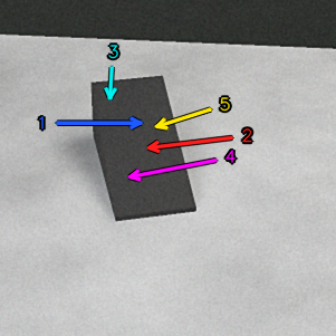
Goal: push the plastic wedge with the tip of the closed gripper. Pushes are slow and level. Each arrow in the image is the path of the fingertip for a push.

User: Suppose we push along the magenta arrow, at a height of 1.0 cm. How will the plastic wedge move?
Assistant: It slides, and turns clockwise by about 40° (seen from above).

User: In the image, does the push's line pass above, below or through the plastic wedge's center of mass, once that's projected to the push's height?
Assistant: Below it

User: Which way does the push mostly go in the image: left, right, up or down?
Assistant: left

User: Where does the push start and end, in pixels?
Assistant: From (215, 160) to (130, 176)
